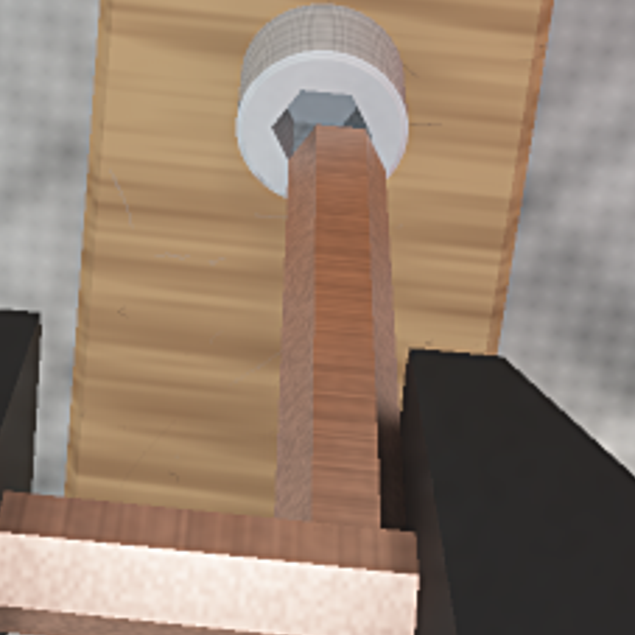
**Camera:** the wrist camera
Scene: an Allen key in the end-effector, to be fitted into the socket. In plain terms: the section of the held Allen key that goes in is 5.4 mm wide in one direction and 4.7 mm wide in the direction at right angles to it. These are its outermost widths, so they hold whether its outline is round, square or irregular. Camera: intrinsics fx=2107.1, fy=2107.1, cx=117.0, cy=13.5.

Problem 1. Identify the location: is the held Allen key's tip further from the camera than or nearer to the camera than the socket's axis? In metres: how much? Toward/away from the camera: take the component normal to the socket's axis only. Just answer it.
Further, 0.0008 m
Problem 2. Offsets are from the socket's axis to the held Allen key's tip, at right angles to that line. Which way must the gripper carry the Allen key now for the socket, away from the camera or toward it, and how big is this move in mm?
Toward the camera, 0.8 mm.
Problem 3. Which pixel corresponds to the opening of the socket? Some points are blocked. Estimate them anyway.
(321, 132)
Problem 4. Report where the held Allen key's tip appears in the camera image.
(336, 162)
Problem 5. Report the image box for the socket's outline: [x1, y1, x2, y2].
[274, 90, 369, 173]
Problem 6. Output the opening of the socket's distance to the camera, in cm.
12.1 cm
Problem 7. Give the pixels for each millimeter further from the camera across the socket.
15.9
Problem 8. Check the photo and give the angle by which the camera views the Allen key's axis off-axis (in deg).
26°
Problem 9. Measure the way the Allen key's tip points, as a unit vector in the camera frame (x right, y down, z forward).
[0.09, -0.37, 0.92]
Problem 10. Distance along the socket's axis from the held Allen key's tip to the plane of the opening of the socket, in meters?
0.0023 m
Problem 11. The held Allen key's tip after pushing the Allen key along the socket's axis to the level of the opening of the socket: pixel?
(336, 144)
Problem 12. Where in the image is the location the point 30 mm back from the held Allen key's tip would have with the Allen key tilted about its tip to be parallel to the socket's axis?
(339, 468)
